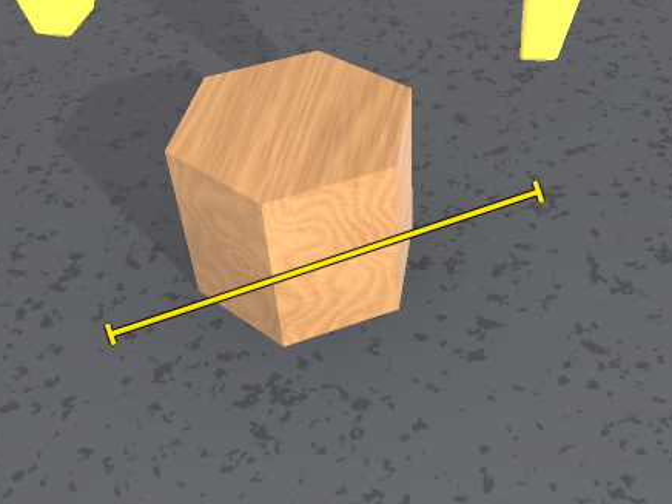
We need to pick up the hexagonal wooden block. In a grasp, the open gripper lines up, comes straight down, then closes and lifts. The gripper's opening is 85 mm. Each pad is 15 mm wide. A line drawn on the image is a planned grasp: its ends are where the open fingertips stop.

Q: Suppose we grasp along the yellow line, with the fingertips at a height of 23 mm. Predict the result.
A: It slips out as the fingers close.
